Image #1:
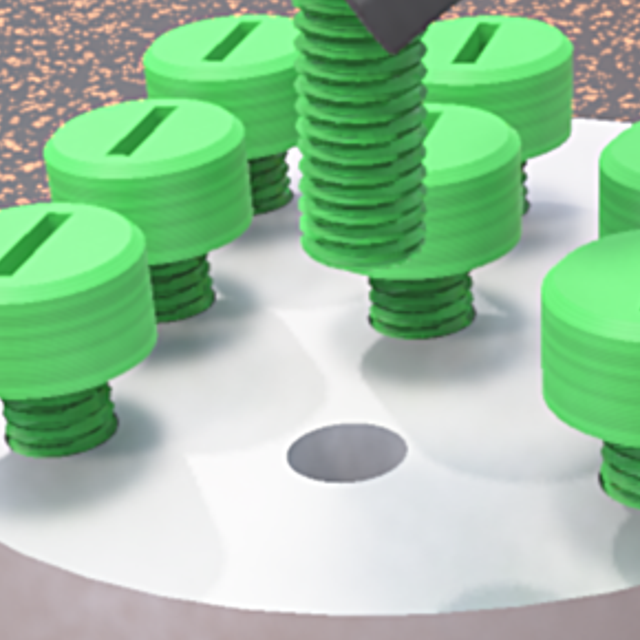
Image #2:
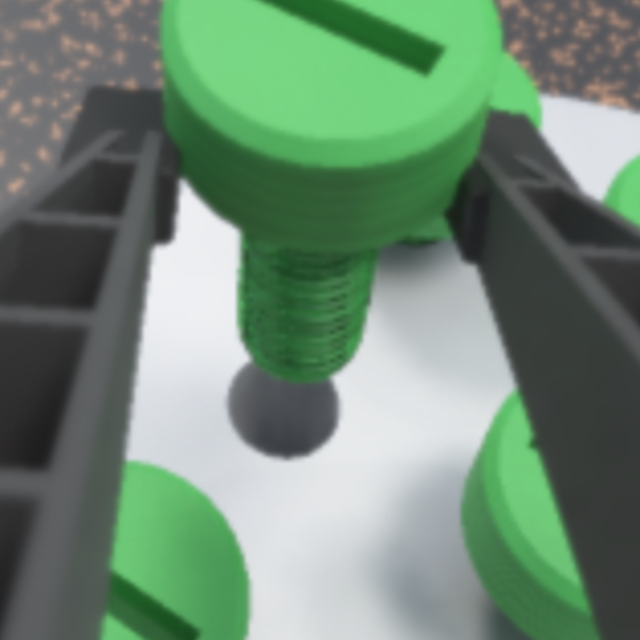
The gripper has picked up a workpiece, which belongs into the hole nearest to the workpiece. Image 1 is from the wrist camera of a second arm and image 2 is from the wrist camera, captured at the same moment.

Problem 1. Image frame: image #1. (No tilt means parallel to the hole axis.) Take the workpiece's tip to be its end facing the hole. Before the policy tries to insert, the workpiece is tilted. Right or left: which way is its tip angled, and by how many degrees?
Left, 3 degrees
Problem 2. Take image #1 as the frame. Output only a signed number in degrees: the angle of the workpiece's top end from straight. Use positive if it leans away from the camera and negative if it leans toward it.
-2
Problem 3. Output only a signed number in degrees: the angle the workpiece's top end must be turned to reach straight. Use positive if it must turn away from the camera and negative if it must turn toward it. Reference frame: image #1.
2
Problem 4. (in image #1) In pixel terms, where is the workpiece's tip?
(363, 245)
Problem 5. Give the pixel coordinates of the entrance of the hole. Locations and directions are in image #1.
(346, 452)
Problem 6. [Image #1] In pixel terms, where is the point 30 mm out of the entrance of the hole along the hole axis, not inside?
(330, 244)
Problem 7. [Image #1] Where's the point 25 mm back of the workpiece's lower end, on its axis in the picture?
(360, 51)
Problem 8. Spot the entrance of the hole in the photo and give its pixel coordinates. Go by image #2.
(283, 404)
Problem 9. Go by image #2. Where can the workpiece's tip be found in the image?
(300, 326)
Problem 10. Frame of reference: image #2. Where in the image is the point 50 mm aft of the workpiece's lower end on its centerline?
(325, 73)
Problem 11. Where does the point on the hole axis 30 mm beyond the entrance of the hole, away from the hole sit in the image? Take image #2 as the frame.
(303, 294)
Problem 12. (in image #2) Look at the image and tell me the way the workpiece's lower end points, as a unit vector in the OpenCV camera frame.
[0.01, 0.66, 0.75]
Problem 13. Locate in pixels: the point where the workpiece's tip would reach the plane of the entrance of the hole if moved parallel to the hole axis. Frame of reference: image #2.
(281, 430)
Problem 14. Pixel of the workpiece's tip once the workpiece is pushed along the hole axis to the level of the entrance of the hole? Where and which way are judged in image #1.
(376, 448)
